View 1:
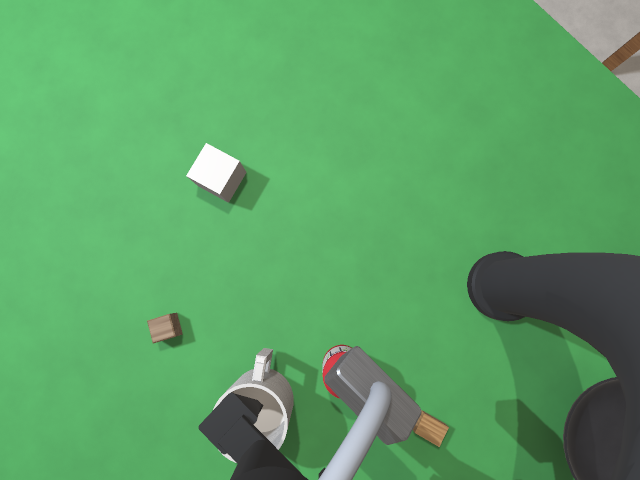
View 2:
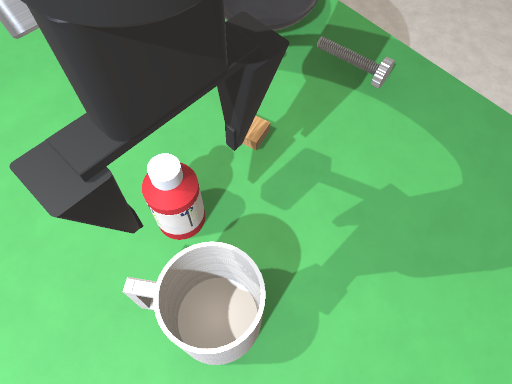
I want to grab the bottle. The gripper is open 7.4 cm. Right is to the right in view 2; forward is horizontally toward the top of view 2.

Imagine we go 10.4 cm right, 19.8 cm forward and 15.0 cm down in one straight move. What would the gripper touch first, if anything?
Nothing
